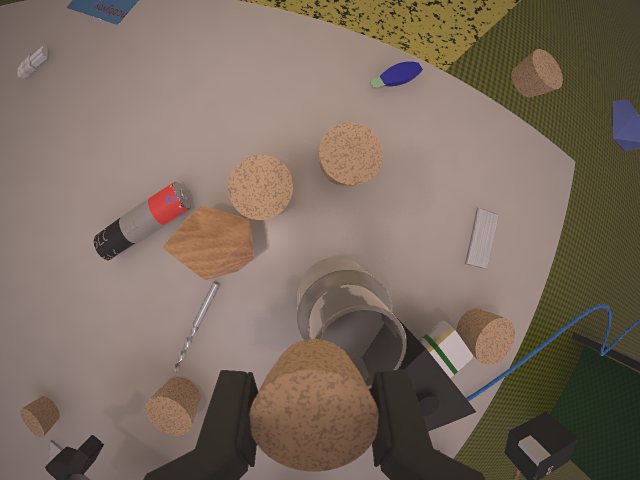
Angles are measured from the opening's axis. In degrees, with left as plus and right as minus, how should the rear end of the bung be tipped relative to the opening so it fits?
-2°

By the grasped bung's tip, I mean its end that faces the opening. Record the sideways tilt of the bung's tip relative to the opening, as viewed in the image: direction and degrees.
Right, 2°

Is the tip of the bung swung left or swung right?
It's swung right.

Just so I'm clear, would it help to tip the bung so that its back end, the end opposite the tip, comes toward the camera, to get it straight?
No

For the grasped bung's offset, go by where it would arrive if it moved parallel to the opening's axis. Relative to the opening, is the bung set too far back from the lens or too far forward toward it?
Too far back from the lens, 1 mm.

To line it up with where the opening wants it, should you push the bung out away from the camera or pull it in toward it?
Pull in

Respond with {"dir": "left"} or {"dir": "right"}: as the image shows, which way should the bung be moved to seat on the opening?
{"dir": "right"}

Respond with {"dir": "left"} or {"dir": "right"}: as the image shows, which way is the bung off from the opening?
{"dir": "left"}
